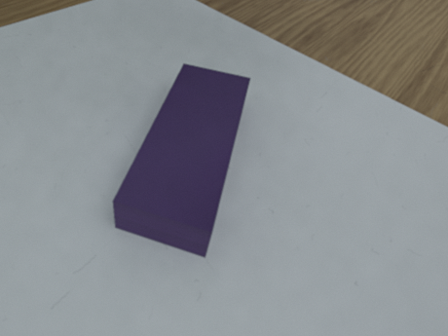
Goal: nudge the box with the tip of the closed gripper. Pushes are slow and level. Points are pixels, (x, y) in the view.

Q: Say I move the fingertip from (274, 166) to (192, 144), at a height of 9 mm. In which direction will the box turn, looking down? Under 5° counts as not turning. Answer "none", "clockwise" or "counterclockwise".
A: none
